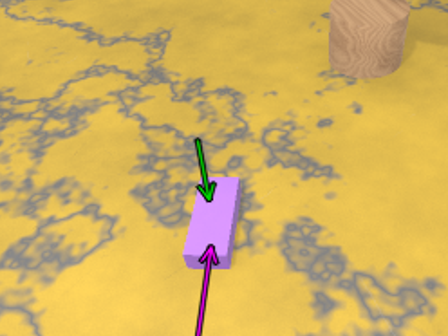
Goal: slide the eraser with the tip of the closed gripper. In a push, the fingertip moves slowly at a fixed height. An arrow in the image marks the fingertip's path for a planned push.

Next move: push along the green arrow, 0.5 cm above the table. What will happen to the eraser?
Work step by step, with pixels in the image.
The push goes from [197, 140] to [209, 199].
In the image, it goes mostly down.
The center of mass is at [214, 220].
The push's line passes through the center of mass.
Pushing down, through the center of mass, slides it with almost no turn.
Answer: It slides along with almost no turn.
